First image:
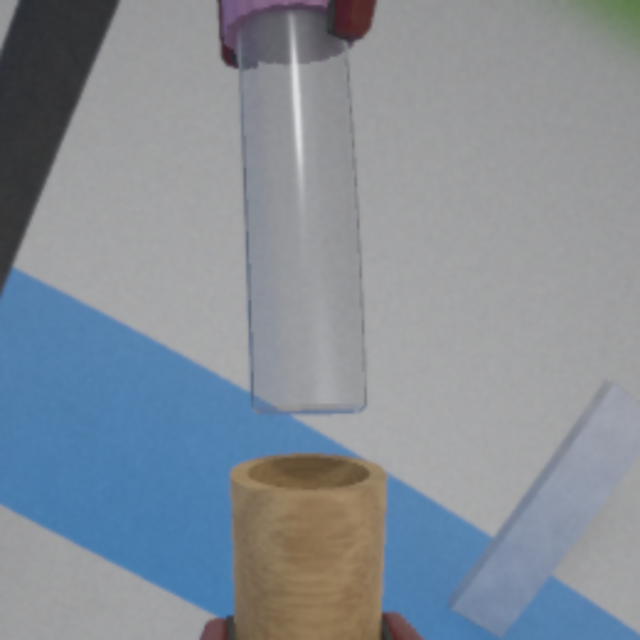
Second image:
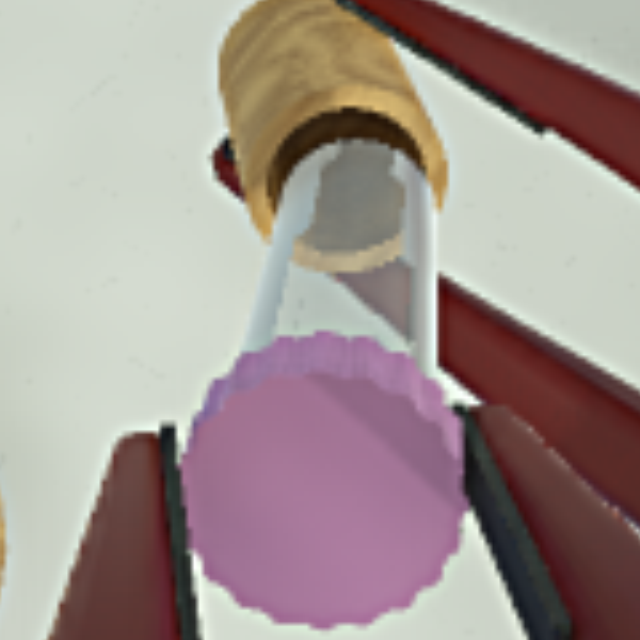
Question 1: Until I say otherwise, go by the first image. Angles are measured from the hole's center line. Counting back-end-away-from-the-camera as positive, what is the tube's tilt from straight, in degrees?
14 degrees
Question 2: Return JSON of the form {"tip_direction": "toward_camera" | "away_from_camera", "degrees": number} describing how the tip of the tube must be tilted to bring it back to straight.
{"tip_direction": "away_from_camera", "degrees": 14}
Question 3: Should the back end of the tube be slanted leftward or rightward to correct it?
It should be slanted rightward.
